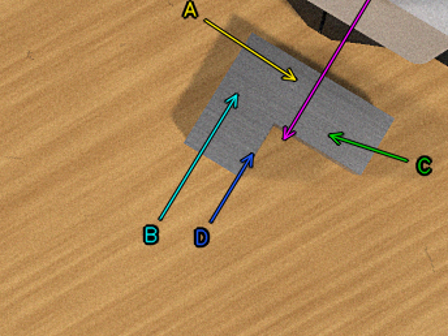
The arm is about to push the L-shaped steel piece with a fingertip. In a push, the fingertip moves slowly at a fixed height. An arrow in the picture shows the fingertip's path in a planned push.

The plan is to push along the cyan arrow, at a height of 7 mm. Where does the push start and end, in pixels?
From (160, 219) to (236, 95)

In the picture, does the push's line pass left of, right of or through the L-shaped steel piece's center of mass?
Left of it

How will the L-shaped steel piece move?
It slides, and turns clockwise by about 20° (seen from above).
